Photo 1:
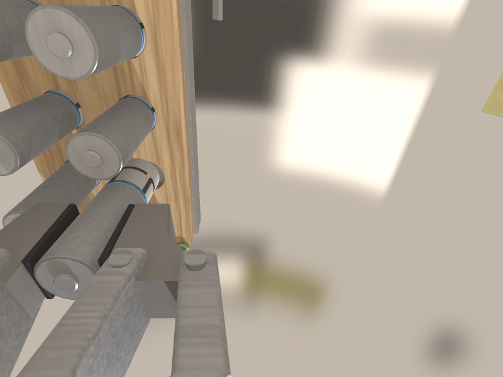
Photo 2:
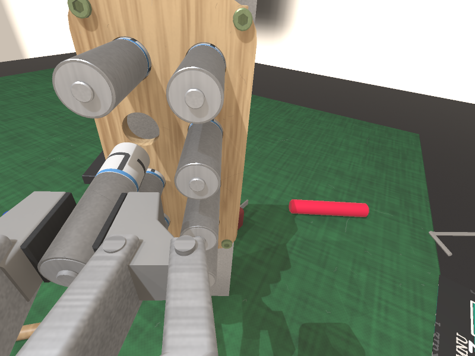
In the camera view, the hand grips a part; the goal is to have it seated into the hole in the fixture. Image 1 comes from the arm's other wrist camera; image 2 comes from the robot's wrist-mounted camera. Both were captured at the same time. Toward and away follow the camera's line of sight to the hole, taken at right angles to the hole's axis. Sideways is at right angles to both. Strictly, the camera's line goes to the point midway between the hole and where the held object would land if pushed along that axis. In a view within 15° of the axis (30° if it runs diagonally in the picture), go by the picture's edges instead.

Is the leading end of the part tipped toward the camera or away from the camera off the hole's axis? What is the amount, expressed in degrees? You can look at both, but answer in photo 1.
3° away
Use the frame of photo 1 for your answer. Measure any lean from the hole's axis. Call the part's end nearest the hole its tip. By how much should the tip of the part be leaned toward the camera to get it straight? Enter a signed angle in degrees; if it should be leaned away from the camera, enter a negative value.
3°
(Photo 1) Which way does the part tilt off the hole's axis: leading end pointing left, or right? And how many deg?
2° right
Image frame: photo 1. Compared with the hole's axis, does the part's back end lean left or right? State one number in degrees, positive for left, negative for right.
2
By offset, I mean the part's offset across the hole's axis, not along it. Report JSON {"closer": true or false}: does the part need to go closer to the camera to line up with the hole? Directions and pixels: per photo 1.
{"closer": false}
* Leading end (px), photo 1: (140, 175)
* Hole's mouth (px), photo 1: (146, 176)
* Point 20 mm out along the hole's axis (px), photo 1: (130, 204)
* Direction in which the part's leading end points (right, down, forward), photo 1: [-0.04, -0.51, 0.86]
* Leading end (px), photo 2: (131, 157)
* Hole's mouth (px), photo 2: (141, 129)
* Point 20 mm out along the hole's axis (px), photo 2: (125, 154)
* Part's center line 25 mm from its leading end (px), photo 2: (108, 201)
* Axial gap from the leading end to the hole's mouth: 11 mm
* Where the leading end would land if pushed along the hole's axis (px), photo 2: (139, 144)
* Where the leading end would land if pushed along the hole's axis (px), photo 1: (148, 161)
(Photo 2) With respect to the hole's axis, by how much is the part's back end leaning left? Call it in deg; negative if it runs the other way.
-2
